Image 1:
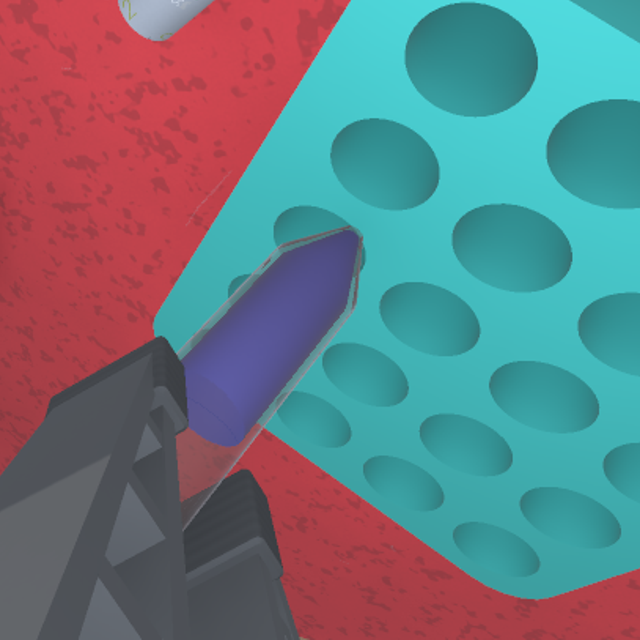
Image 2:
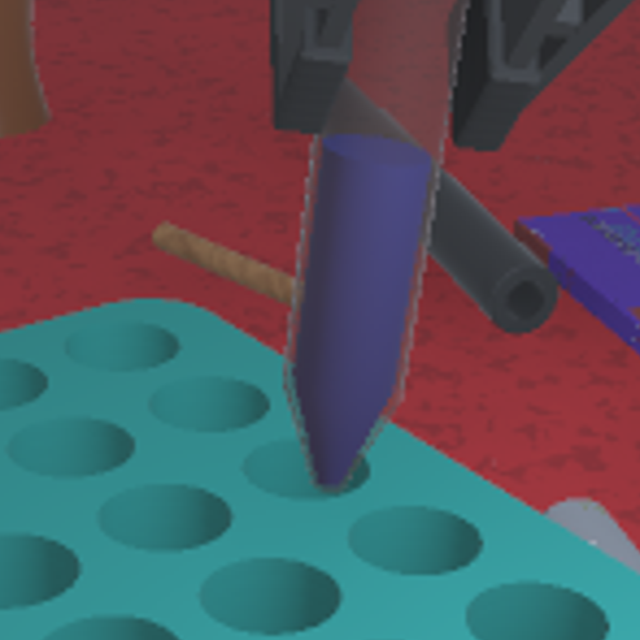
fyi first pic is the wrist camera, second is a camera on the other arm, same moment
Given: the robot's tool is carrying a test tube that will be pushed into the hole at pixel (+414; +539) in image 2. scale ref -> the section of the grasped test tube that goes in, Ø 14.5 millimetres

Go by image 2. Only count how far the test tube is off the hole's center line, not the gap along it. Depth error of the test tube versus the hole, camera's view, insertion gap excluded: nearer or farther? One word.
farther
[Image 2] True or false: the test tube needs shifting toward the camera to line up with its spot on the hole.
True
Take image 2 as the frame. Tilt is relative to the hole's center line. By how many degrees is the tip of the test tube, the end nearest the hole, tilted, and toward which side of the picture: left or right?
6° to the left
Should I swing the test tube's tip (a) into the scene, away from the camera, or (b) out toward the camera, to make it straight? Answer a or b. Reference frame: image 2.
a
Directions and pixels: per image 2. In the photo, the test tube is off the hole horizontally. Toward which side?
The left side
